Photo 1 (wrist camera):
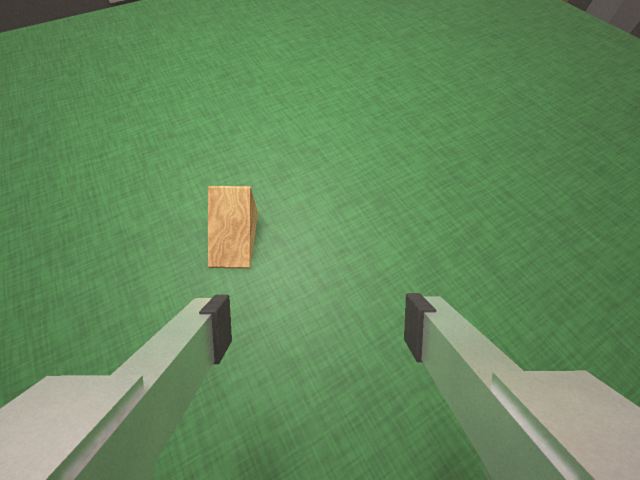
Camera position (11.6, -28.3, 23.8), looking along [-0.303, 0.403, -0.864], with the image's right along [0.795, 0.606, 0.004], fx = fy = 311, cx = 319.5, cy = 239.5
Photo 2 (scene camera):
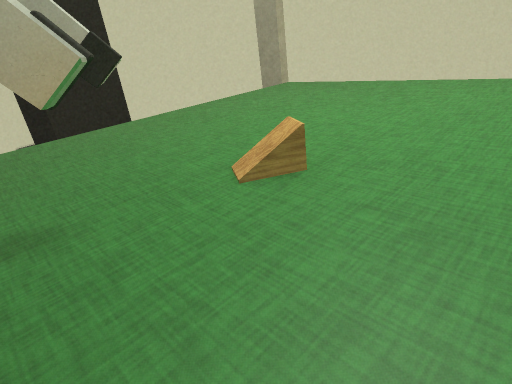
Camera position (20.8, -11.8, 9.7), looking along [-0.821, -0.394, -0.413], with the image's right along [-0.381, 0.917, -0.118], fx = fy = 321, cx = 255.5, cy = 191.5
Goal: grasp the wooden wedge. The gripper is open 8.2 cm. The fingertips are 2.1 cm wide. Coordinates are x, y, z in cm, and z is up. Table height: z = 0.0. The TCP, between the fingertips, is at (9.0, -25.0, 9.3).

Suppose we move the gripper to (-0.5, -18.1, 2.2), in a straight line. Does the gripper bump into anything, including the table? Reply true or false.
true
